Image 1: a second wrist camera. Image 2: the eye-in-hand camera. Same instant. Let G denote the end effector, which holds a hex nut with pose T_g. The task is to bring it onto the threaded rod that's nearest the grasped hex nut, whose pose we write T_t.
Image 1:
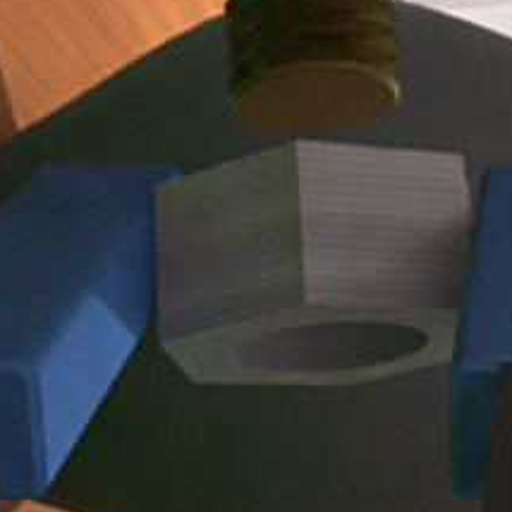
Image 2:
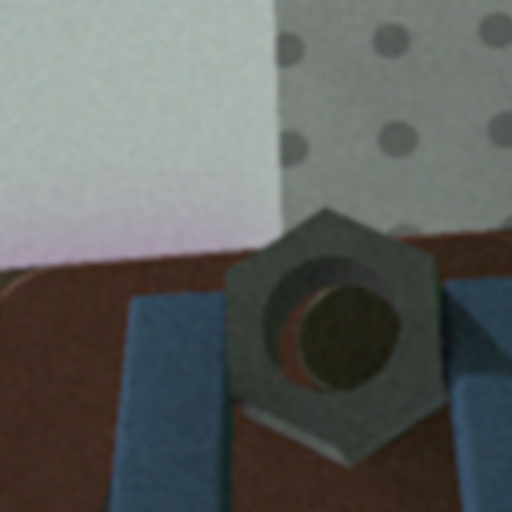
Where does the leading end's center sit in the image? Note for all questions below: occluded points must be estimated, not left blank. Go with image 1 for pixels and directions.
(320, 195)

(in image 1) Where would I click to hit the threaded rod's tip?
(316, 103)

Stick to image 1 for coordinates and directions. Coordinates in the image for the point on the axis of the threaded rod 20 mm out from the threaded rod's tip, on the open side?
(334, 391)

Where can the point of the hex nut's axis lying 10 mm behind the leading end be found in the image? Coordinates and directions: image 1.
(329, 345)

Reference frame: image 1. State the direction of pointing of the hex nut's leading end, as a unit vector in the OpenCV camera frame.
[-0.11, -0.93, 0.35]

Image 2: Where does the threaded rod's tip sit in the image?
(353, 338)

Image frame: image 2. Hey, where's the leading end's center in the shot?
(344, 349)

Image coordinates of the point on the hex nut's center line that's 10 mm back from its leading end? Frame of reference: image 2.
(331, 324)

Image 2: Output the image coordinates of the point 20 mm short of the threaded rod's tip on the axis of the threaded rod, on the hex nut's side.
(328, 286)

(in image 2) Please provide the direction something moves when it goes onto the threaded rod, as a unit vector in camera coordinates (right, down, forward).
[0.14, 0.40, 0.90]

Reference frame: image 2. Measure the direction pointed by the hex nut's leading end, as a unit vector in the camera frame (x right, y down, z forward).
[0.14, 0.40, 0.90]

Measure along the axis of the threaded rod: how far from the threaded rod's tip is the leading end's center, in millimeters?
7.6 mm

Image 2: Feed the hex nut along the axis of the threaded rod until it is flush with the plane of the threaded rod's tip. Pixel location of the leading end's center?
(353, 367)

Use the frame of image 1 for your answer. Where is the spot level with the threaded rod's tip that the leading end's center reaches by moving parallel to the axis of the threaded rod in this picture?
(313, 87)

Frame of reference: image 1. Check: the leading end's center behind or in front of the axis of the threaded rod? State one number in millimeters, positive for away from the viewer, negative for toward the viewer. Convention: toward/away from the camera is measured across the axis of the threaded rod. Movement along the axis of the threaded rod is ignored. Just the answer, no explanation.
-2.9

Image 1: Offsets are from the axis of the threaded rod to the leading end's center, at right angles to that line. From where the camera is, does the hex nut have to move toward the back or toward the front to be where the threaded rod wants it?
back
